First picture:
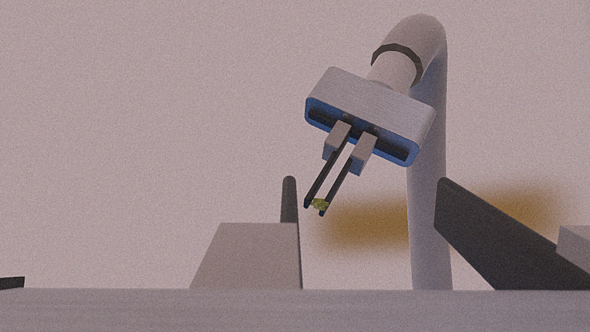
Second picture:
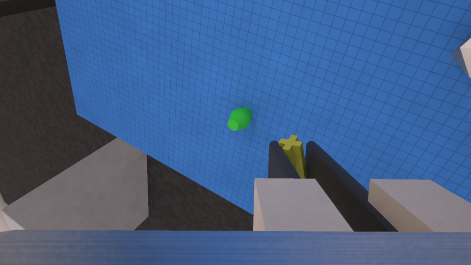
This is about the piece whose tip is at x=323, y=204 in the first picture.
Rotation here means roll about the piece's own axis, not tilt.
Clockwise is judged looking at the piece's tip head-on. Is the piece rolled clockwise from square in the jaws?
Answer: No
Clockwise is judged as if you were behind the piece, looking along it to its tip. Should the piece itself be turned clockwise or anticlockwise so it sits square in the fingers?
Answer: Anticlockwise
